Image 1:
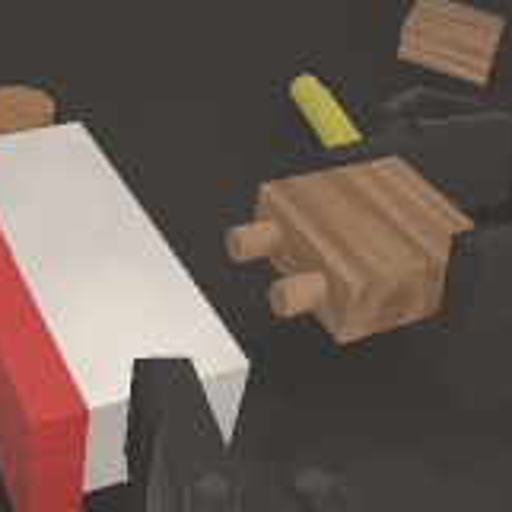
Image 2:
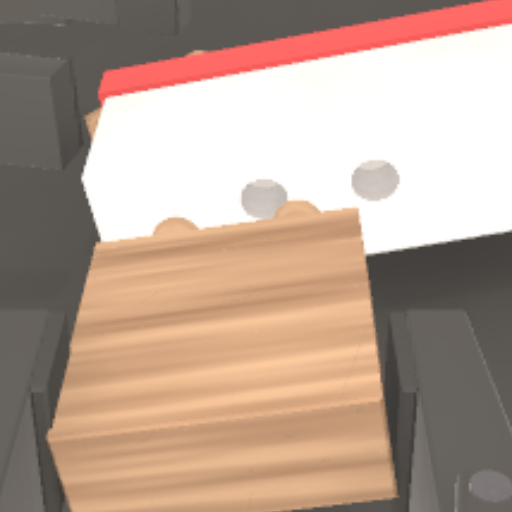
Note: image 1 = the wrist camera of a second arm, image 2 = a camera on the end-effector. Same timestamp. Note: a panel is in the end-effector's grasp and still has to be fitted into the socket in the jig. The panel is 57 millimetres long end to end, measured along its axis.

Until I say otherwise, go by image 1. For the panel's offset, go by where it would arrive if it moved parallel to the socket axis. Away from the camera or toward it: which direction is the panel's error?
Toward the camera.

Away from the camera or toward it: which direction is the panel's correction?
Away from the camera.

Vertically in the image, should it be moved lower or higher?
Higher

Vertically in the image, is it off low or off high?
Low
